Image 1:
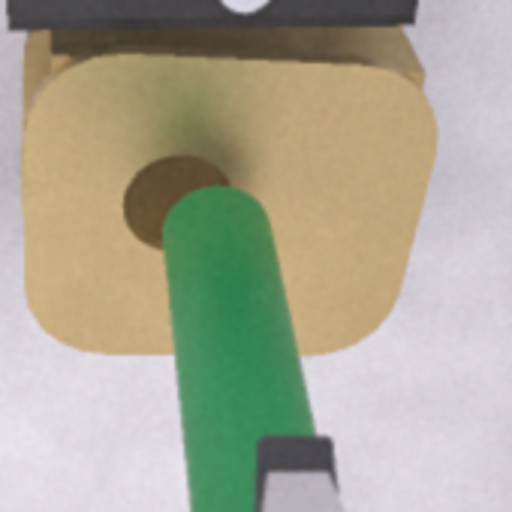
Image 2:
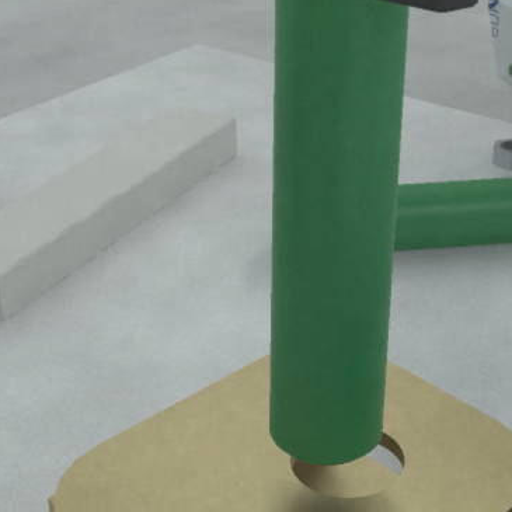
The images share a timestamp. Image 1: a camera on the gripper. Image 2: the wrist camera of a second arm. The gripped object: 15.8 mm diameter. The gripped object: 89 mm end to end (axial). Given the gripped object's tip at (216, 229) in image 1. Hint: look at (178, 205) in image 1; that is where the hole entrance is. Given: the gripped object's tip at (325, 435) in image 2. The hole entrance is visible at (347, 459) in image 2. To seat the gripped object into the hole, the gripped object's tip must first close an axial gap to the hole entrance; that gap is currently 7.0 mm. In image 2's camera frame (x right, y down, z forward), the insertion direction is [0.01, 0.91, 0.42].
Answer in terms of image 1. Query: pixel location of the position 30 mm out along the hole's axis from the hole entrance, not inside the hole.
(202, 328)
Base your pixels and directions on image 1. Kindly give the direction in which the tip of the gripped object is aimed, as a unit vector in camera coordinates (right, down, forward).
[-0.08, -0.69, 0.72]
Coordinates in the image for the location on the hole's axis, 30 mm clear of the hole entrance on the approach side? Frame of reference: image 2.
(346, 279)
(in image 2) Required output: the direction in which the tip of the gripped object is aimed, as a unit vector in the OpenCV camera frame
[-0.03, 0.91, 0.41]
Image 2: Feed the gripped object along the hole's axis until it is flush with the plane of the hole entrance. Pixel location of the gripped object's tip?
(326, 475)
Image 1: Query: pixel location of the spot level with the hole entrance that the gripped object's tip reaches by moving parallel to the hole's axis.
(210, 203)
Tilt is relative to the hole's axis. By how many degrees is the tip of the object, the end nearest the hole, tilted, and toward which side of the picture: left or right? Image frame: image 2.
2.4° to the left
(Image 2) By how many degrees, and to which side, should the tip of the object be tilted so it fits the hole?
2.4° to the right
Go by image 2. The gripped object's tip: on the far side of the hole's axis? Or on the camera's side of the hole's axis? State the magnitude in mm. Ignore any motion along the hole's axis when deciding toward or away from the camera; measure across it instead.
camera's side, 4 mm
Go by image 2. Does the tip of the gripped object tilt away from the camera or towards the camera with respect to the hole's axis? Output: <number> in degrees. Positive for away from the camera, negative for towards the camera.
-0.9
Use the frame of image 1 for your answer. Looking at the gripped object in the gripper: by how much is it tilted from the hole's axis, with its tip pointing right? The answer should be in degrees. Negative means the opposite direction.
2.0
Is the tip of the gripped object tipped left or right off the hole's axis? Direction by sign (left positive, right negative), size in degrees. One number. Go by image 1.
-2.0
